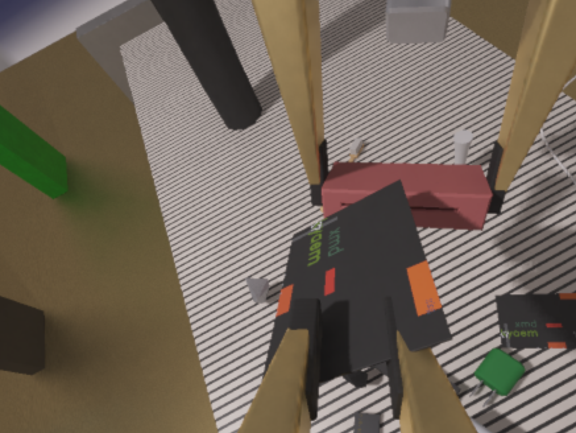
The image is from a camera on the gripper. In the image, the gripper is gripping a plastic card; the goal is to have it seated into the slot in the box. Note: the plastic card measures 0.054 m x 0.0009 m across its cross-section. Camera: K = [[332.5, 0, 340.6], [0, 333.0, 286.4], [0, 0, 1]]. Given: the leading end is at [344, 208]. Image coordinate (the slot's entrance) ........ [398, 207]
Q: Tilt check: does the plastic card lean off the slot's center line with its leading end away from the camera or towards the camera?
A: Away

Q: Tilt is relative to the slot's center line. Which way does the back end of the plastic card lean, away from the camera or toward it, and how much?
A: Toward the camera, 1.6 degrees.

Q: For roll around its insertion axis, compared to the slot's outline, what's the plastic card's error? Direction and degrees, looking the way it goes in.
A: Counterclockwise 27.6°

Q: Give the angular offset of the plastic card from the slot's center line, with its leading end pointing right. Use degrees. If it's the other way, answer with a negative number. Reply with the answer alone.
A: -9.0

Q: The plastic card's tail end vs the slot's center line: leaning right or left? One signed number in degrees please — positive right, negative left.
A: 9.0

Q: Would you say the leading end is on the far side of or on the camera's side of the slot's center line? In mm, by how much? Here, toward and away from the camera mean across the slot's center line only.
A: Camera's side, 1.7 mm

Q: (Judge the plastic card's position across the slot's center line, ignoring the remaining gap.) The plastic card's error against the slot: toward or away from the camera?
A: Toward

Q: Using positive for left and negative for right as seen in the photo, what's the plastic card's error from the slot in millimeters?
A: +24.3 mm

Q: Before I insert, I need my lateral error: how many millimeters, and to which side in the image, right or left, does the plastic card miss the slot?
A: 24.3 mm, left

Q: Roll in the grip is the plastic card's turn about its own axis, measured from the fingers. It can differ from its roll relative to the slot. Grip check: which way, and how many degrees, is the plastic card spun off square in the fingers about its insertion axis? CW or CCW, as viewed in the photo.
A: CCW 27.3°

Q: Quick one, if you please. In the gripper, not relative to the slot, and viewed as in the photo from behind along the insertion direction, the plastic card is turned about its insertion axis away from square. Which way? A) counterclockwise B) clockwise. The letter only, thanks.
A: A

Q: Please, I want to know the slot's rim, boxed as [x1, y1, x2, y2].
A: [343, 204, 456, 211]

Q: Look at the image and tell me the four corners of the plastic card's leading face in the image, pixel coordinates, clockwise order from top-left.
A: [295, 232], [397, 180], [398, 182], [296, 234]

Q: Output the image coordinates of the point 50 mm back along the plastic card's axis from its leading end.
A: [344, 281]

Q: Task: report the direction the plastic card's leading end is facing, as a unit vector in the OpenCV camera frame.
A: [0.01, -0.65, 0.76]

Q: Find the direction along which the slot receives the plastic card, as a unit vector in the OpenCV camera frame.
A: [0.16, -0.65, 0.74]

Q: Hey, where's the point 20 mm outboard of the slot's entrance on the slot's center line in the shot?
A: [396, 229]

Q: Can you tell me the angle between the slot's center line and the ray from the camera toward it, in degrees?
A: 27.3°

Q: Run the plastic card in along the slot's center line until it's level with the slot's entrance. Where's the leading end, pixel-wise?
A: [348, 195]

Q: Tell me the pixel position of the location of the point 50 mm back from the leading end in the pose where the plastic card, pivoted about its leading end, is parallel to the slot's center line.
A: [320, 280]

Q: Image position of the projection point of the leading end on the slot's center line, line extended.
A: [397, 222]
